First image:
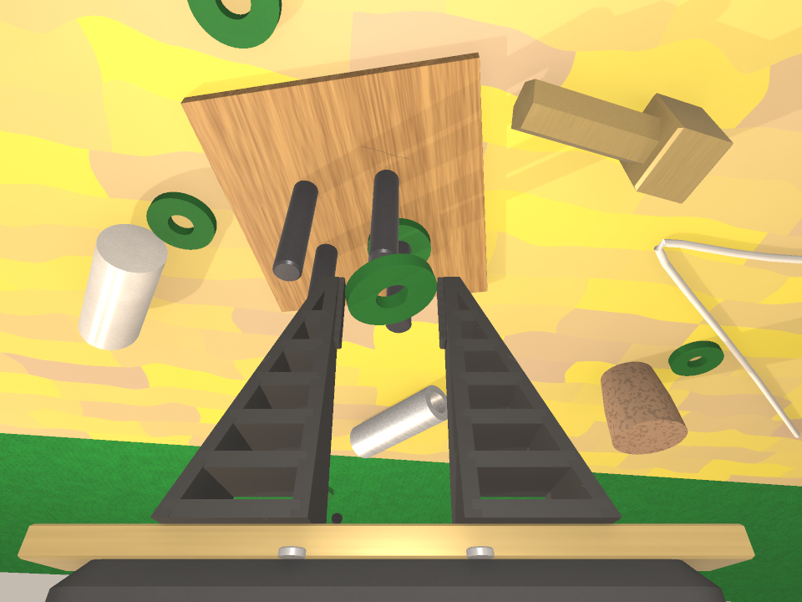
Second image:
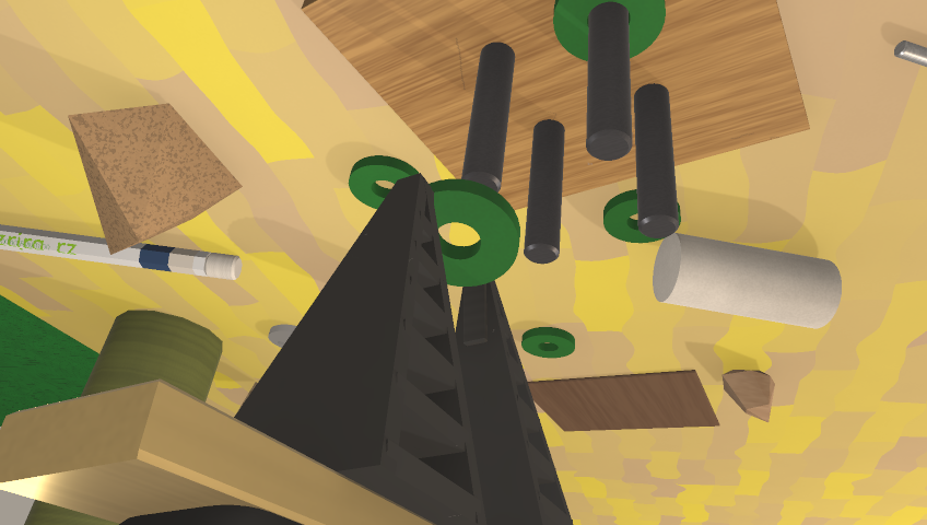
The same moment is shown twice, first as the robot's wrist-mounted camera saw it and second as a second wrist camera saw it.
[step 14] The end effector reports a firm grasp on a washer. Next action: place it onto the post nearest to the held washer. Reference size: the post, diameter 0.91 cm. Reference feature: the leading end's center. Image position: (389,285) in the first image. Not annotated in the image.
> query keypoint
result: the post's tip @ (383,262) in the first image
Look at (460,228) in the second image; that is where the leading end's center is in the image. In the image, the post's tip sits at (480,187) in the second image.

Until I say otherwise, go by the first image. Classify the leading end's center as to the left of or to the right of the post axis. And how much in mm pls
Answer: 1.9 mm right
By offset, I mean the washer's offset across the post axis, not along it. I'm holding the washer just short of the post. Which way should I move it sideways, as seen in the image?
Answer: Left.
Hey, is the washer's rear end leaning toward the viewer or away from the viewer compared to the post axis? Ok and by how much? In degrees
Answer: 5 degrees away
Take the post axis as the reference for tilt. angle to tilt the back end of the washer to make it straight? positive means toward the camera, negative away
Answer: +5°
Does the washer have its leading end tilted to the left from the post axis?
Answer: Yes
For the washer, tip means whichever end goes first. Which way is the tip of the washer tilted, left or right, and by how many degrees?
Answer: Left, 16 degrees
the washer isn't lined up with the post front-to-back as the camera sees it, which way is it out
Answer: forward, toward the camera
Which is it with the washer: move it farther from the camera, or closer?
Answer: Move it farther from the camera, 2.5 mm.
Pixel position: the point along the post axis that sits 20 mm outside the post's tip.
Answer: (381,311)
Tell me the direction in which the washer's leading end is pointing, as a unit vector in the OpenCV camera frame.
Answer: [-0.27, -0.76, 0.59]
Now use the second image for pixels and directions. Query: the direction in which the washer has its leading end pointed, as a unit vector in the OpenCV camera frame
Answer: [0.14, -0.64, 0.75]
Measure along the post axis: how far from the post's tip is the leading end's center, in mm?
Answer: 12.3 mm
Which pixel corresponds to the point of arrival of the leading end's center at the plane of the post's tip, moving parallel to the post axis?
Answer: (466,183)
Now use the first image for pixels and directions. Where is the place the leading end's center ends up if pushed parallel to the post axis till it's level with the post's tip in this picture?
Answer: (389,255)
